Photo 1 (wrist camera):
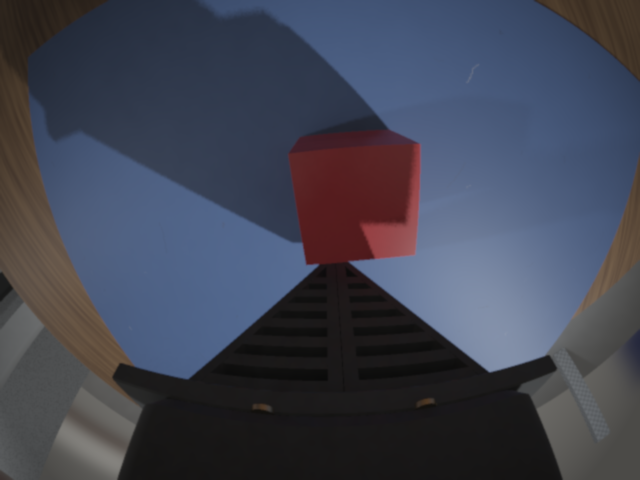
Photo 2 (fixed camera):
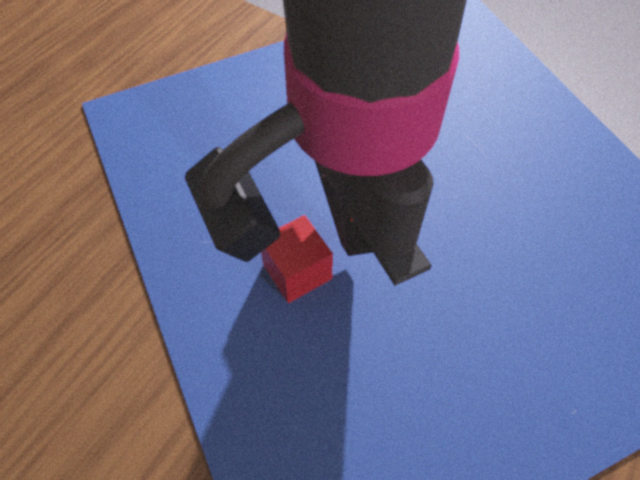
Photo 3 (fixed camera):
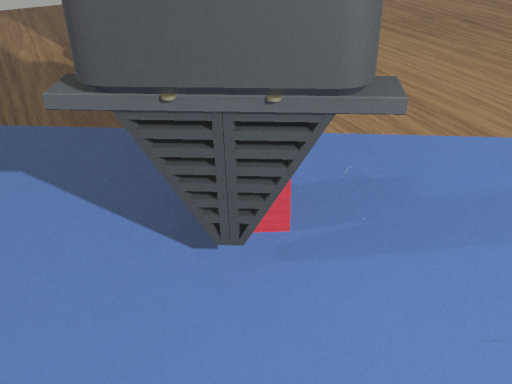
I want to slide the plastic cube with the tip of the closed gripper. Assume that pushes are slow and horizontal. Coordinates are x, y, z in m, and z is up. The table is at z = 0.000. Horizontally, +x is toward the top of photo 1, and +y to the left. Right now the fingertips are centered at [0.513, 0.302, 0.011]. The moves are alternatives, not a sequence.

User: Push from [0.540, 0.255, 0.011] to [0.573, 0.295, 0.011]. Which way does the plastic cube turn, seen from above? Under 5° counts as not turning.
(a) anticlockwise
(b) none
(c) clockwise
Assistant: a

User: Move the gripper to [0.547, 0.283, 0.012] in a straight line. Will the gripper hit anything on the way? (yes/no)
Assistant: yes

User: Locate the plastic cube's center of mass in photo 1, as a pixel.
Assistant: [353, 188]
